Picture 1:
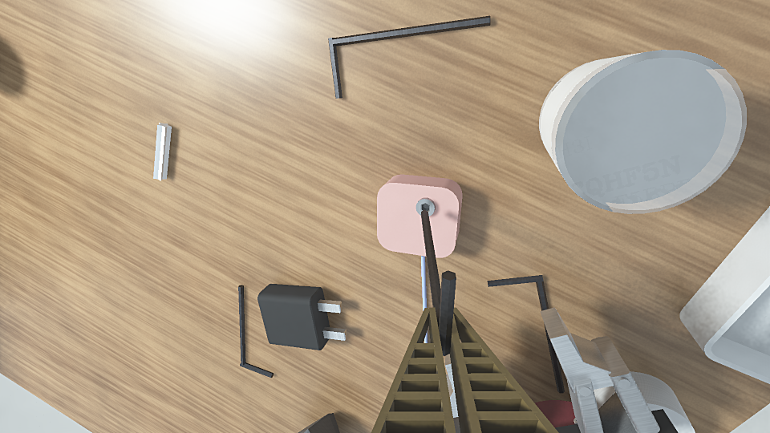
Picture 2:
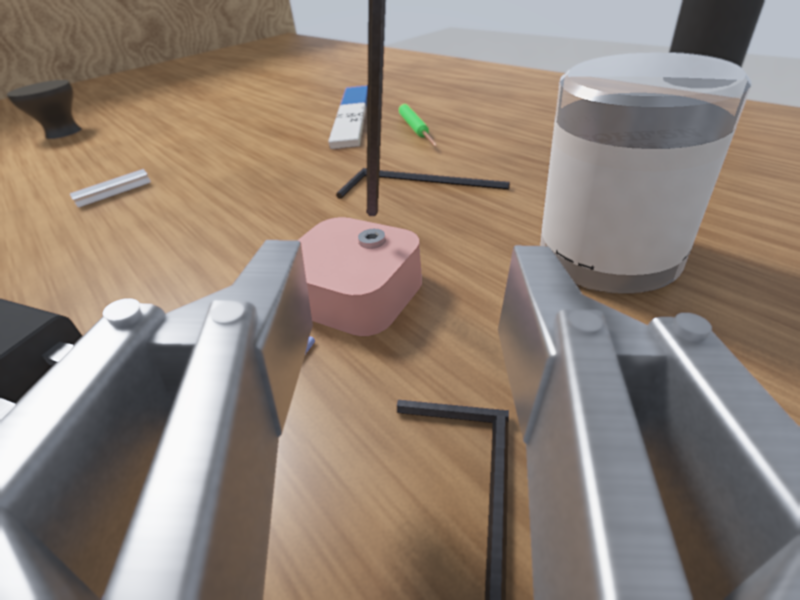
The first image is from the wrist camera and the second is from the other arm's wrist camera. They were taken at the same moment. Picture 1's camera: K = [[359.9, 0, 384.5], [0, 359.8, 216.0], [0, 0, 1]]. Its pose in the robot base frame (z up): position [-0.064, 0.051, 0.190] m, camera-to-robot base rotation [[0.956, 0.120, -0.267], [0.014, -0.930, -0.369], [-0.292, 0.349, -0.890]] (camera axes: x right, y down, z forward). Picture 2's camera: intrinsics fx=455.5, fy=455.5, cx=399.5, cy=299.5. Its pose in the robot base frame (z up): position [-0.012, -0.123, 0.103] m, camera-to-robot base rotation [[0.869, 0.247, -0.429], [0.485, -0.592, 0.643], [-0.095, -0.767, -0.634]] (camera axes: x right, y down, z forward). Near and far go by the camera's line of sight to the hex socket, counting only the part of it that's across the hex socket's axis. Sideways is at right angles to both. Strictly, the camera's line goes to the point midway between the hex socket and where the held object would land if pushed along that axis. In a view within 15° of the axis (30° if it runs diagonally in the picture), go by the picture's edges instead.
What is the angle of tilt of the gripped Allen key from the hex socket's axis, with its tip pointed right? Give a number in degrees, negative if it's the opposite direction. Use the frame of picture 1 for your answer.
-18
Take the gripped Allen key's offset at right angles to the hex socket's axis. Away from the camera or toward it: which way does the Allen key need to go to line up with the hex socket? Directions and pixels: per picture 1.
away
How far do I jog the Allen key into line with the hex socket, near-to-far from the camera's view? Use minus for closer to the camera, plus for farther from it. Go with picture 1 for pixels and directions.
+1.1 mm
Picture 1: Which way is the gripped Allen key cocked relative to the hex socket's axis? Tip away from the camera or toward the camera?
toward
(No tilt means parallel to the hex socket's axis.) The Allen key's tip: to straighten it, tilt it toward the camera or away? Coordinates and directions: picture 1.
Away, by 2°.
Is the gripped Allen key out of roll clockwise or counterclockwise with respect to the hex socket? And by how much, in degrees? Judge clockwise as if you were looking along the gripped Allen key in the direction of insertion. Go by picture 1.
Can't tell exactly from this view: probably between 9° clockwise and 21° counterclockwise. I'd look again from closer, or from another side.
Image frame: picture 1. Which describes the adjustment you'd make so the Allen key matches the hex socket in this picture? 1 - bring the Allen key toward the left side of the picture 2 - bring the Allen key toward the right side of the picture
1
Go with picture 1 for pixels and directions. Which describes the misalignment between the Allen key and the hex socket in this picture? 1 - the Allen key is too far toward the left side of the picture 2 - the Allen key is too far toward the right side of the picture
2
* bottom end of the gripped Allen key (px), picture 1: (424, 213)
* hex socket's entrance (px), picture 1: (425, 208)
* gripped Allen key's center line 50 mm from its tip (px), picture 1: (434, 282)
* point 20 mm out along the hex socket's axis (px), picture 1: (416, 222)
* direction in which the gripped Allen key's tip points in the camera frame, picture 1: [0.02, -0.52, 0.86]
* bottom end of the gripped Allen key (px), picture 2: (372, 213)
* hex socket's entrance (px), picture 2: (371, 235)
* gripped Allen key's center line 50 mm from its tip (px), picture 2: (375, 67)
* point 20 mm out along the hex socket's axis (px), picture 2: (363, 182)
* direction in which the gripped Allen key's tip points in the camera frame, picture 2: [-0.07, 0.56, 0.82]
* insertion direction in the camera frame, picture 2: [0.10, 0.77, 0.63]
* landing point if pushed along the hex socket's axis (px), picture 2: (375, 235)
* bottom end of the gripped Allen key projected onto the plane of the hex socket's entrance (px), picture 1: (427, 207)
